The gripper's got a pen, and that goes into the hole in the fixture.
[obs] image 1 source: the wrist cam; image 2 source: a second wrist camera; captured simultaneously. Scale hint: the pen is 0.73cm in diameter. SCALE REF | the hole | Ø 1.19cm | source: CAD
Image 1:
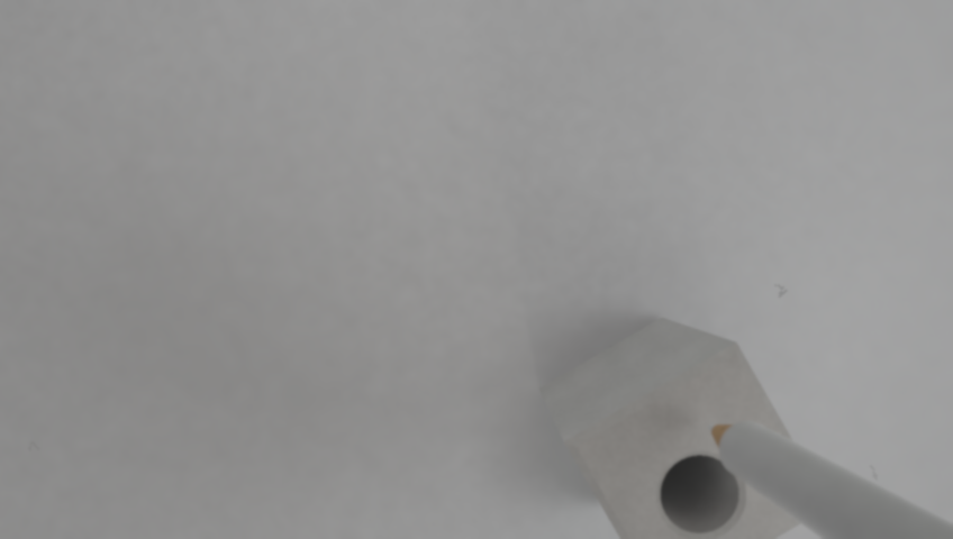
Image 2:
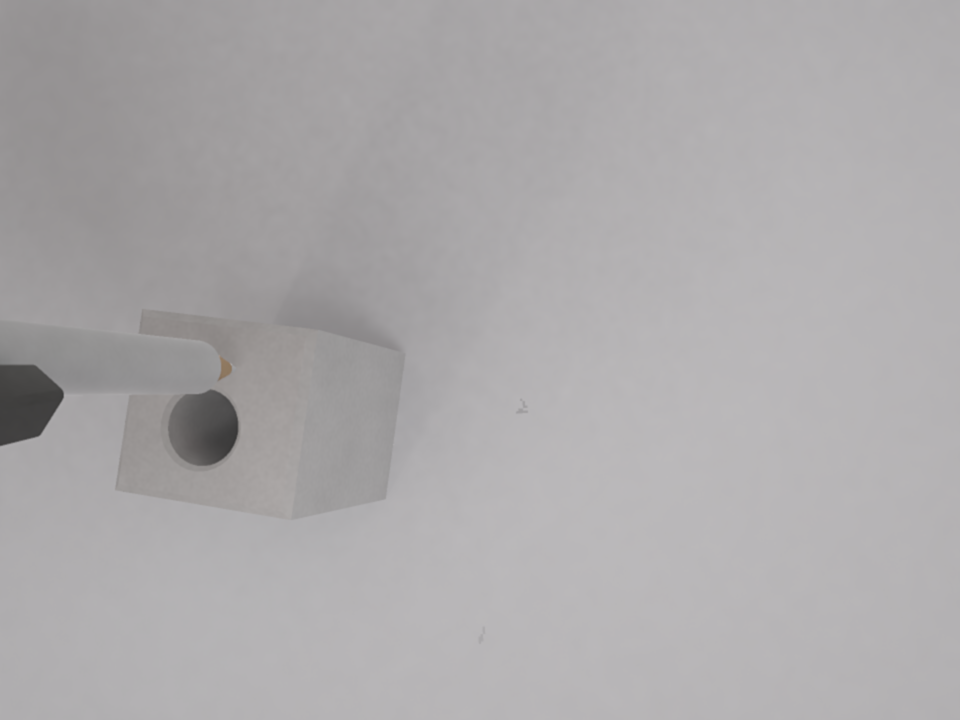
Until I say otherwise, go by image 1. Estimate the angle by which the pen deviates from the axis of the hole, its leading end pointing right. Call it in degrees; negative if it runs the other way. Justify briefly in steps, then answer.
Leading end at [710, 426]
30 mm back along its center line: [822, 495]
If it were straight, that would be at [803, 494]
The difference has a component of 19.2 px right
At about 9.64 px/mm, that's 19.2 / 9.64 = 2.0 mm
Its tail end leans asin(2.0 / 30) = 4° that way, so its leading end points left
Final answer: -4
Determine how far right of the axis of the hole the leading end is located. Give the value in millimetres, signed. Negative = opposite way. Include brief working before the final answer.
Leading end at [710, 426], hole at [701, 495]
Gap along the axis ≈ 3.2 mm
Pushed straight in, it lands at [703, 421]
Its miss has a component of 2.1 px right
Scale that way ≈ 6.7 px/mm
Offset = 2.1 / 6.7 = 0.3 mm
Final answer: 0.3
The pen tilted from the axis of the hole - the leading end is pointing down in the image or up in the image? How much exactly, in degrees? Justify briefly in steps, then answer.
Leading end at [710, 426]
30 mm back along its center line: [822, 495]
If it were straight, that would be at [803, 494]
The difference has a component of 1.0 px down in the image
At about 9.58 px/mm, that's 1.0 / 9.58 = 0.1 mm
Its tail end leans asin(0.1 / 30) = 0° that way
Final answer: 0°
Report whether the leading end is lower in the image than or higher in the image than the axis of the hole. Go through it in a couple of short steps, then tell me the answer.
Leading end at [710, 426], hole at [701, 495]
Gap along the axis ≈ 3.2 mm
Pushed straight in, it lands at [703, 421]
Its miss has a component of 74.0 px up in the image
Scale that way ≈ 6.66 px/mm
Offset = 74.0 / 6.66 = 11.1 mm
Final answer: Higher
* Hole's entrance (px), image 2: [200, 427]
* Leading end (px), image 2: [234, 369]
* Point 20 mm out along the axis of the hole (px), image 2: [122, 426]
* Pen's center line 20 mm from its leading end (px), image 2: [166, 365]
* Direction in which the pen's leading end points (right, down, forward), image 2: [0.17, 0.04, 0.98]
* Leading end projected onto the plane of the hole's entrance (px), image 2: [244, 370]
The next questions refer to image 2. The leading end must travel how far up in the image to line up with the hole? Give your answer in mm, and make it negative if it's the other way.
-9.0
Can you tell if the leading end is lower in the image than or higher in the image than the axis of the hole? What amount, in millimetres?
Higher, 9.0 mm
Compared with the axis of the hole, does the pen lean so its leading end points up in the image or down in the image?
Up
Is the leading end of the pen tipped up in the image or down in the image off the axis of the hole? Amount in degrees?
Up, 2°
